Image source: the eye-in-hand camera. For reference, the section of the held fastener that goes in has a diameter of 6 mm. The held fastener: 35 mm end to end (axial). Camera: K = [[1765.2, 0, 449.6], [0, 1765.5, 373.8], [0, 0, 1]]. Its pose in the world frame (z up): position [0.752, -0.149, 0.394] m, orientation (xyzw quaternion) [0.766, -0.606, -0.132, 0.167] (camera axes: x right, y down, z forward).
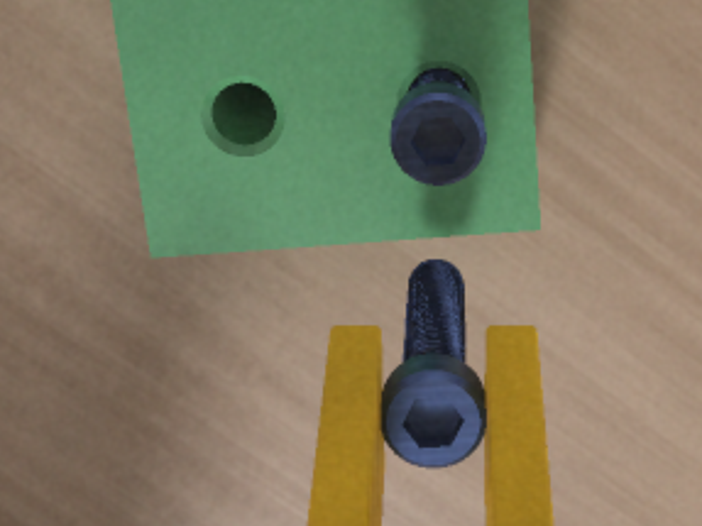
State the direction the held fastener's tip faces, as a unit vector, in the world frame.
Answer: [-0.03, -0.01, -1.00]
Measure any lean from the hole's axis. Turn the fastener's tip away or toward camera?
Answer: toward
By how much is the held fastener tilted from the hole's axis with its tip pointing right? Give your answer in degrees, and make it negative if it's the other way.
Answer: 0
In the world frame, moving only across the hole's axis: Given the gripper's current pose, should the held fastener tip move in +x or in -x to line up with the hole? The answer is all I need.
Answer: +x
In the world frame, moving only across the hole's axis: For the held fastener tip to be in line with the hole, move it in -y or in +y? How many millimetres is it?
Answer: +y, 23.2 mm
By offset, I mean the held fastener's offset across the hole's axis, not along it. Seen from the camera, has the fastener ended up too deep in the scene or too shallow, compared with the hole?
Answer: Too deep
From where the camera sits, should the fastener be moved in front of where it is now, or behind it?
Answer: in front
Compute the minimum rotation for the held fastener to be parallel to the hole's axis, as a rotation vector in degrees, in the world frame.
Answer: [0, -2, 0]
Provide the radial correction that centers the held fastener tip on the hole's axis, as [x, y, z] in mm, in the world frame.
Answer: [11.3, 23.2, 0.0]
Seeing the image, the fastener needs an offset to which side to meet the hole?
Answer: The left
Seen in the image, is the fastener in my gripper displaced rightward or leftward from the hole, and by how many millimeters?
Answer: Rightward, 22.7 mm
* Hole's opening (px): [242, 116]
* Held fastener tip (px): [436, 284]
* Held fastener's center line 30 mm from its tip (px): [433, 399]
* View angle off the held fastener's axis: 20 degrees
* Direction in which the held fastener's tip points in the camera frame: [0.00, -0.39, 0.92]
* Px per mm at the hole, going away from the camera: 9.3
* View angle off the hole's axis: 18 degrees
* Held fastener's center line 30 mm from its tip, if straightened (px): [433, 409]
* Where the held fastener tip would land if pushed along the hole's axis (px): [436, 264]
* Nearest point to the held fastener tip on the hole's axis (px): [236, 132]
